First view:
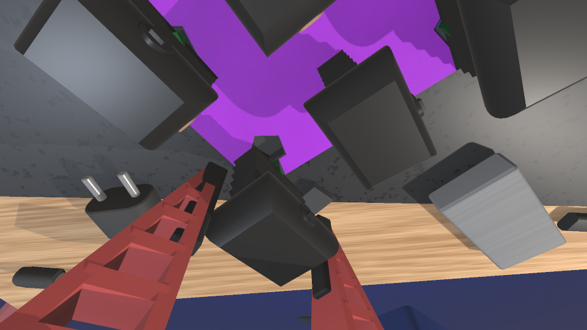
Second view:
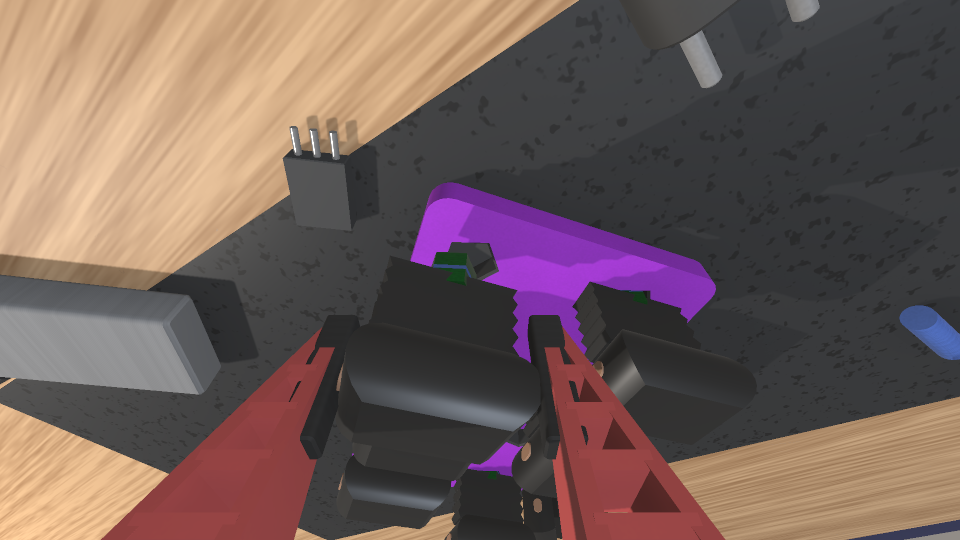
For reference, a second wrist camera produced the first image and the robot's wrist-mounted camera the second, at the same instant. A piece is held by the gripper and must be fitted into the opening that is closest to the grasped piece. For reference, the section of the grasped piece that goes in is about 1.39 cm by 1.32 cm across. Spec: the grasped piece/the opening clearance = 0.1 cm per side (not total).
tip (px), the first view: (270, 169)
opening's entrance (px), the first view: (267, 149)
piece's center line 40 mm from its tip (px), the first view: (275, 233)
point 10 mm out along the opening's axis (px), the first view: (266, 161)
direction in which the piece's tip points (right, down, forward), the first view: [-0.13, -0.52, 0.85]
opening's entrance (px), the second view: (470, 263)
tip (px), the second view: (452, 266)
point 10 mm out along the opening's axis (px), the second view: (469, 284)
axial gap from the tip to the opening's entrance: 7.8 mm
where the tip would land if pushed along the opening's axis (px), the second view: (454, 250)
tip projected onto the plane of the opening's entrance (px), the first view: (270, 160)

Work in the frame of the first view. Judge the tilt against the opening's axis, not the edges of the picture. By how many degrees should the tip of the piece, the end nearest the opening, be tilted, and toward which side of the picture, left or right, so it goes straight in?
5° to the right

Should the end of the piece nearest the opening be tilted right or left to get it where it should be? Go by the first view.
right

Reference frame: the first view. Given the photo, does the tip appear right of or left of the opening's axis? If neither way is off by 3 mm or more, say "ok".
ok

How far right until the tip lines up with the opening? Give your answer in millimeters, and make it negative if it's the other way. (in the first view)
-2.1

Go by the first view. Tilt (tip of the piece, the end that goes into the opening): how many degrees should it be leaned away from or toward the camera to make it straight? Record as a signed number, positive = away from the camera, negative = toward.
-4°

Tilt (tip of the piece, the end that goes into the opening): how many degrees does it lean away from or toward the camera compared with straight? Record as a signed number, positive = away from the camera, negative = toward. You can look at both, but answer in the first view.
4°

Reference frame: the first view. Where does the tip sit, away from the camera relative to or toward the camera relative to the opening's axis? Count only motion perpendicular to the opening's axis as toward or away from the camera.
away

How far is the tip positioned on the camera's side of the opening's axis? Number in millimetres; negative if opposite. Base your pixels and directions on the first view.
-6.3

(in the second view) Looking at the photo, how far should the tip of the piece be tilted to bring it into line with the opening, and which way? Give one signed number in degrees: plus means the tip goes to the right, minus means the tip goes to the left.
-2°

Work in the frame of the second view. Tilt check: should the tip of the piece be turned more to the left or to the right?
left
